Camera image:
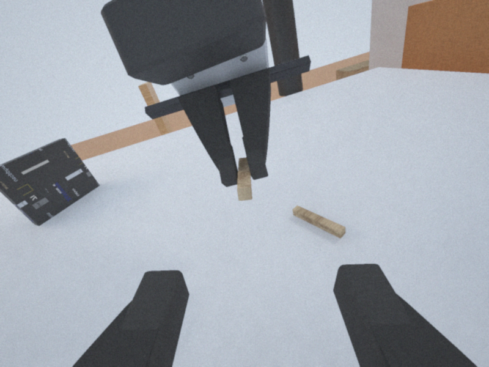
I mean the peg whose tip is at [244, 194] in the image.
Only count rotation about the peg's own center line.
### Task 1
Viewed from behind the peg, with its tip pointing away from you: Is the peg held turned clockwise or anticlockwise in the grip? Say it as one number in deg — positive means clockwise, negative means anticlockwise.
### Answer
-9.1
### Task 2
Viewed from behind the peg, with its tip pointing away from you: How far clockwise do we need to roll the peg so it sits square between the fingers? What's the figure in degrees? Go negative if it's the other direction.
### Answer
9.1
